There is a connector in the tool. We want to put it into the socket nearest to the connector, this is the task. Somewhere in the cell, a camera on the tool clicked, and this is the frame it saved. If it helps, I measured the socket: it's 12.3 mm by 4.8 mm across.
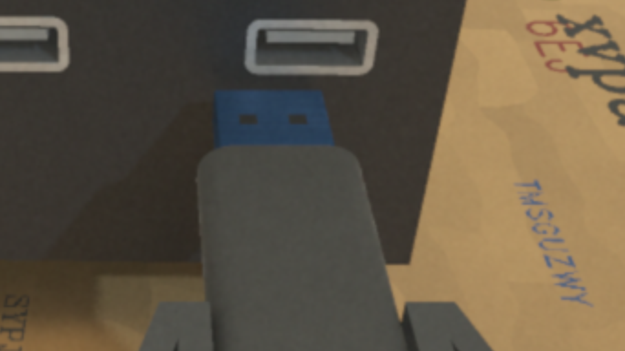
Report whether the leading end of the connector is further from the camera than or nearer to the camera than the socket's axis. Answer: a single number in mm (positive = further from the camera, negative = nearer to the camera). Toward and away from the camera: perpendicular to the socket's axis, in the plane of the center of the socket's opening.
4.3
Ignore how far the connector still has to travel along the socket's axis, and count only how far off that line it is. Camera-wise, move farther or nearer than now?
Nearer
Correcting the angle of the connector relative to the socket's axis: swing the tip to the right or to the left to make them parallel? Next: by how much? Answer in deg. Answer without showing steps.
right, 1 degree
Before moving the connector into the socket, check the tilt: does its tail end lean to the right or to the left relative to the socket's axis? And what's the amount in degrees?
right, 1 degree
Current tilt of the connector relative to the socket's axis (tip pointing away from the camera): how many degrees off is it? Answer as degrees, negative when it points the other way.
-1
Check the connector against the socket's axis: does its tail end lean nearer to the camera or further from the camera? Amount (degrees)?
further, 1 degree
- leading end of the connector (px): (266, 106)
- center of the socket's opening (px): (310, 47)
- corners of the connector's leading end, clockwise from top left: (213, 89), (322, 89), (317, 122), (212, 122)
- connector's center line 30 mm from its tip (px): (297, 294)
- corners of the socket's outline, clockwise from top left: (257, 28), (369, 29), (363, 66), (254, 65)
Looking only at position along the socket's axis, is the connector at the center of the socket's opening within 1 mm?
no
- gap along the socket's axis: 3.5 mm
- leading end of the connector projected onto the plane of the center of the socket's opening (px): (264, 89)
